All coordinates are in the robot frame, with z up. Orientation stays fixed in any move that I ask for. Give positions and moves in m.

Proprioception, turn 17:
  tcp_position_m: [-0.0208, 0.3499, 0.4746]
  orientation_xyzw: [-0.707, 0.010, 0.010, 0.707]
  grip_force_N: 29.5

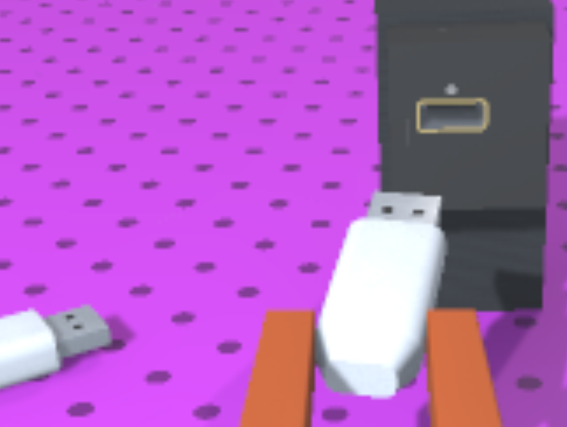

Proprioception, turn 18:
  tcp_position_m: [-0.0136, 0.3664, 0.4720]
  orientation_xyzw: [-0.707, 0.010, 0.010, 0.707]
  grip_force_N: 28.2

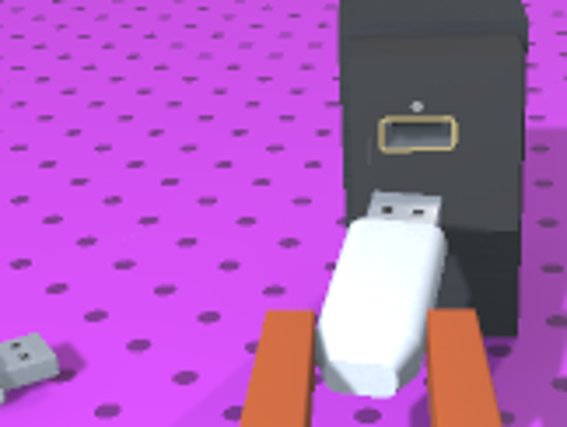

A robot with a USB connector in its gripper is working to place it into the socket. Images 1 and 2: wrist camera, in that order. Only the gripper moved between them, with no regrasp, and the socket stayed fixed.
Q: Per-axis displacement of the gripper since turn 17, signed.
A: [0.0072, 0.0165, -0.0026]
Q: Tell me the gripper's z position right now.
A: 0.4720 m
